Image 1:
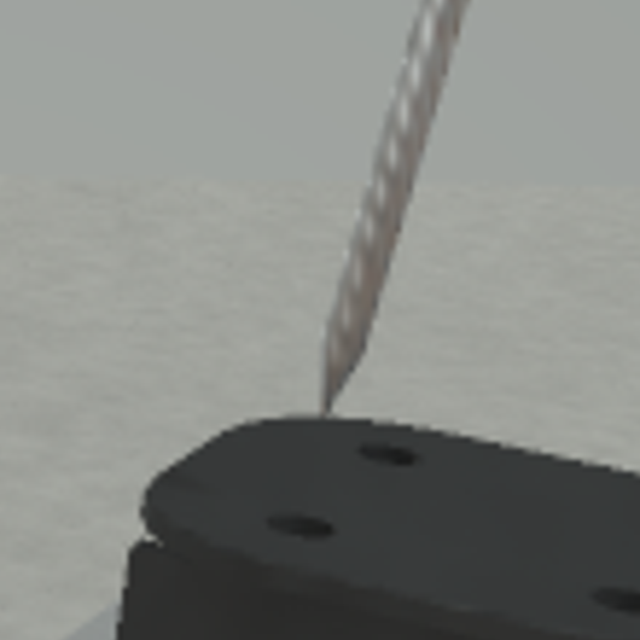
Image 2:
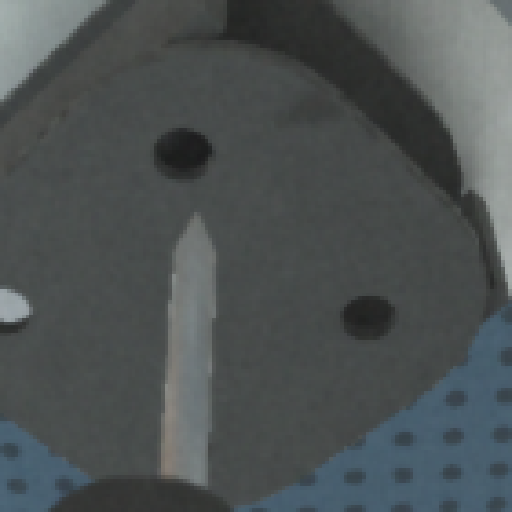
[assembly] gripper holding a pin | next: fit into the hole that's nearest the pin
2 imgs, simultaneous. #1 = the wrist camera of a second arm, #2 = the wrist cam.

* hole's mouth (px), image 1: (300, 526)
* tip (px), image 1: (322, 414)
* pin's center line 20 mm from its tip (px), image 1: (392, 178)
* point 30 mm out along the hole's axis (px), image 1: (366, 172)
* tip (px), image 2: (196, 215)
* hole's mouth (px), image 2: (183, 155)
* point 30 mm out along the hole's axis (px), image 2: (166, 337)
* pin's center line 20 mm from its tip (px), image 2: (189, 366)
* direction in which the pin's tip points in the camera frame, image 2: [0.00, -0.66, 0.75]
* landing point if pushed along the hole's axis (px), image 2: (200, 165)
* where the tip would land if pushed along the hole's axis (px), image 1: (303, 519)

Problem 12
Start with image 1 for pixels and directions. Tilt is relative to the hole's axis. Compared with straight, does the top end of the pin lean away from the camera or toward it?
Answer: away

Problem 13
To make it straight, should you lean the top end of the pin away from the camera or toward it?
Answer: toward

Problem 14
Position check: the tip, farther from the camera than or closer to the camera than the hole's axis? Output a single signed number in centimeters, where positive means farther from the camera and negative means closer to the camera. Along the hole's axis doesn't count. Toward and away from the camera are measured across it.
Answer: 0.2

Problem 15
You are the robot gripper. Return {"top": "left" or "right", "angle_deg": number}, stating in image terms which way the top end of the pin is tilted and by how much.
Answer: {"top": "right", "angle_deg": 6}

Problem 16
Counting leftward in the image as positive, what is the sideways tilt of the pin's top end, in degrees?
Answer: -6°

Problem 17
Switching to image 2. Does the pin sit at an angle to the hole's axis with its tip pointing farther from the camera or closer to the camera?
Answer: closer

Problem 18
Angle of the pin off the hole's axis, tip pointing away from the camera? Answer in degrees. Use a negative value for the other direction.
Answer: -7
